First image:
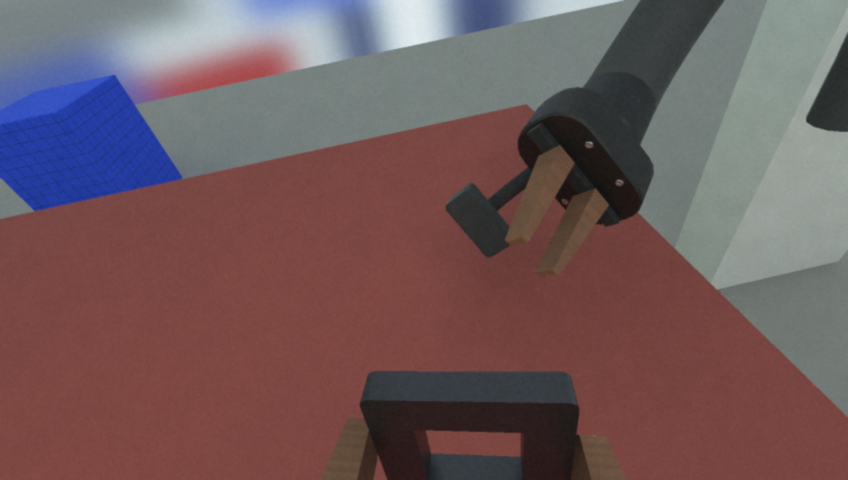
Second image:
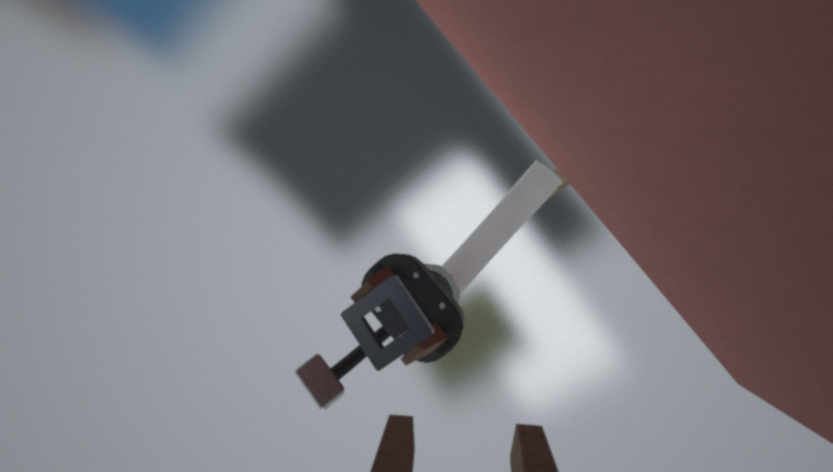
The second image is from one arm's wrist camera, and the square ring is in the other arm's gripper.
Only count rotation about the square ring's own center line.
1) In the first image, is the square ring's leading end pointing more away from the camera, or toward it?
away
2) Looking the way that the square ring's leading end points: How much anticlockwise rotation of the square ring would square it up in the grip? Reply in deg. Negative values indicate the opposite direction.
-6
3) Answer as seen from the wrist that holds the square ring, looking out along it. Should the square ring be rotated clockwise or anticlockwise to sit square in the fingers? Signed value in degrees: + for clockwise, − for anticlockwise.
6
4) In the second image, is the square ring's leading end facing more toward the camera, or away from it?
toward
